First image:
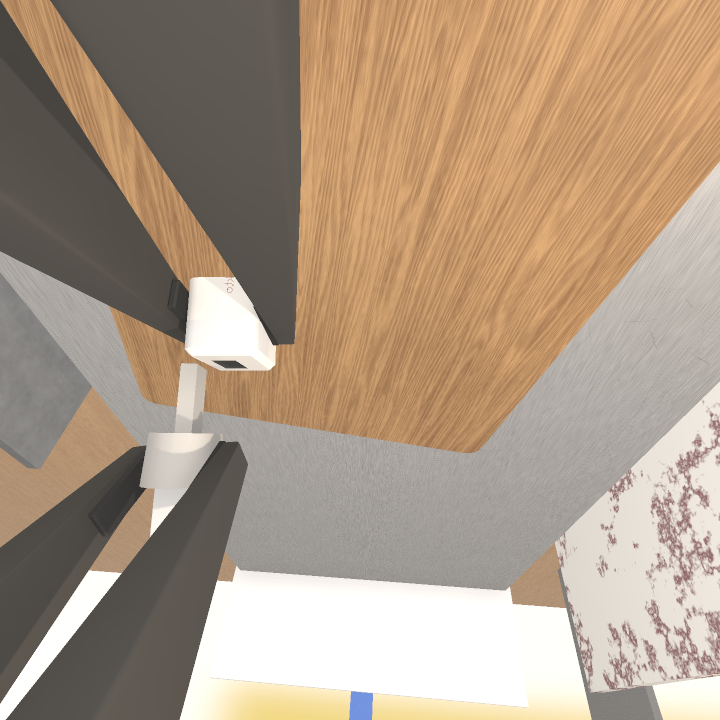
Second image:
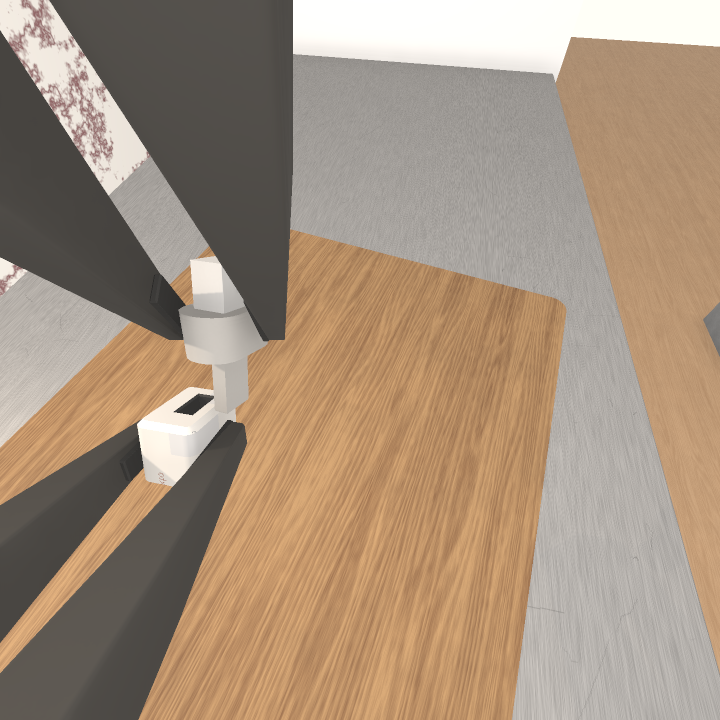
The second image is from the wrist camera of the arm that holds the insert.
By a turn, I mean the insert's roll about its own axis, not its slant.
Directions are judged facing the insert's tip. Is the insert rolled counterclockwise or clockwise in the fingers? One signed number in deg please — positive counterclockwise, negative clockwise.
21
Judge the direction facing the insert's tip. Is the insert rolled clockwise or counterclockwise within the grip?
counterclockwise
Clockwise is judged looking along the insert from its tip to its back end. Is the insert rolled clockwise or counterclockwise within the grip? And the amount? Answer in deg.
counterclockwise, 21°
